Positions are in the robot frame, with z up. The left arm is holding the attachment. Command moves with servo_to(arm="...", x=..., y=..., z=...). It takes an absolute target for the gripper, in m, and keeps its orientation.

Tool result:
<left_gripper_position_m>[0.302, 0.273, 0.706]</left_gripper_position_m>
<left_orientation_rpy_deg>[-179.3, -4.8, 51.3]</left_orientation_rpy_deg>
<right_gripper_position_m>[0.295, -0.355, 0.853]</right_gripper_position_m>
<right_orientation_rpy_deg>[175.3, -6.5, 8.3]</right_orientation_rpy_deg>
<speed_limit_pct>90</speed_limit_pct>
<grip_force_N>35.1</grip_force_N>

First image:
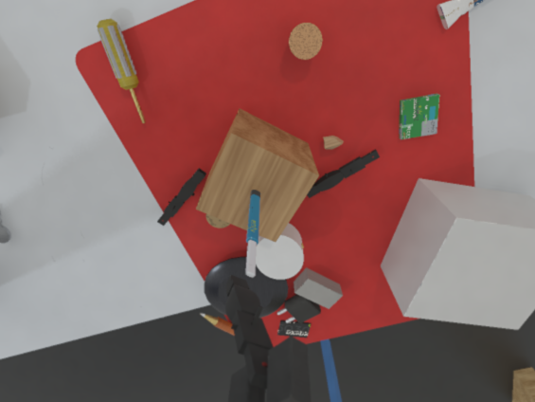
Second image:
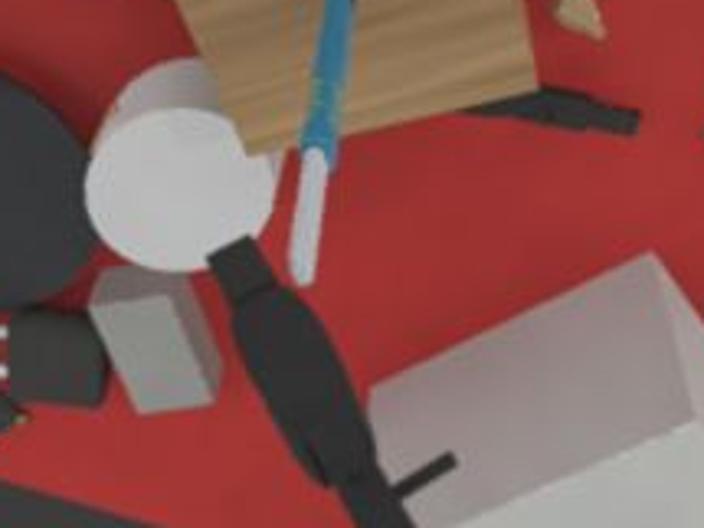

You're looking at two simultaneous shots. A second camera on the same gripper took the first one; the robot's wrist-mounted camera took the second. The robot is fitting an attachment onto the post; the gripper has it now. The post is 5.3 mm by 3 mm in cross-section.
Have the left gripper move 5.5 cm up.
servo_to(arm="left", x=0.302, y=0.273, z=0.761)
